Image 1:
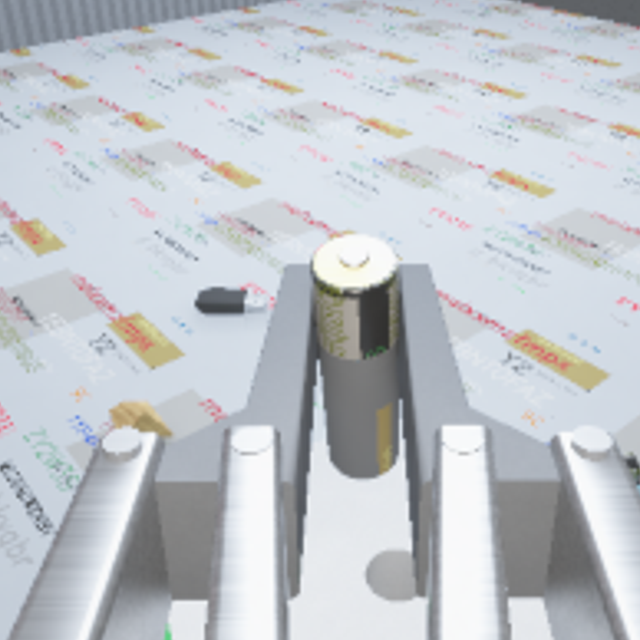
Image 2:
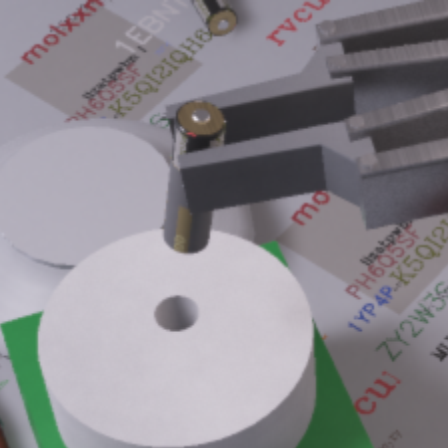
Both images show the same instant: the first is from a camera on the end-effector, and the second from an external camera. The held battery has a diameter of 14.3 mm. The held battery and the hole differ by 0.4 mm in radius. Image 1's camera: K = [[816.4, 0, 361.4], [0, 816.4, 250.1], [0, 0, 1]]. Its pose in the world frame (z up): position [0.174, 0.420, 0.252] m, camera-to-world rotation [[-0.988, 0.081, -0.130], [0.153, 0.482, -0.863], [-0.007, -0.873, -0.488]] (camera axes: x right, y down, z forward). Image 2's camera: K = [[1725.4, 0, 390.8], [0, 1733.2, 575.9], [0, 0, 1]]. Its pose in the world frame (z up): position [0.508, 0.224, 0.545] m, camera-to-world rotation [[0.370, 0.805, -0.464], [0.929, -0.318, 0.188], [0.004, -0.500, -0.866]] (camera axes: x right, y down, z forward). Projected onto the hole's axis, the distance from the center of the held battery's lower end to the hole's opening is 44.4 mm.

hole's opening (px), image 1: (397, 574)
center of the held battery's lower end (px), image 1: (363, 450)
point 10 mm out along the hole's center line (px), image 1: (397, 544)
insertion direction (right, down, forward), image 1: [0.01, 0.87, 0.49]
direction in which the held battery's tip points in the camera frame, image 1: [0.03, 0.77, 0.64]
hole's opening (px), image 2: (176, 313)
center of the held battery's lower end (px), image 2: (186, 237)
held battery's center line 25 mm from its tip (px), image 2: (193, 180)
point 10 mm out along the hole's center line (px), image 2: (173, 294)
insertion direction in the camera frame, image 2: [0.00, 0.50, 0.87]
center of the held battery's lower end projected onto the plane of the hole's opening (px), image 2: (199, 327)
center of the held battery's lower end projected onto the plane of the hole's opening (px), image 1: (365, 598)
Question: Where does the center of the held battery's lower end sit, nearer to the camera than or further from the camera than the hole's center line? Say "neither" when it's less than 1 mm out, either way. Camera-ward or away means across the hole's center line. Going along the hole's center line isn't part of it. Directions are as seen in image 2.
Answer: nearer
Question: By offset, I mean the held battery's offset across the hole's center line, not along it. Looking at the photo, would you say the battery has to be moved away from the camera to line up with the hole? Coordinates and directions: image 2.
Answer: Yes
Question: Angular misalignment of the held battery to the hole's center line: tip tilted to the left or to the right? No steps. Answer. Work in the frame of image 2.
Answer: left
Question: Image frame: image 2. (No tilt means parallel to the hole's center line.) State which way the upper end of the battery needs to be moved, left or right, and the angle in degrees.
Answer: Left, 10.4 degrees
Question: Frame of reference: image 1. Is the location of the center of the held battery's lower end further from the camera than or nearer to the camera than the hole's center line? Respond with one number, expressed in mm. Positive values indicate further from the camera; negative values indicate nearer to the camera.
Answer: -6.5
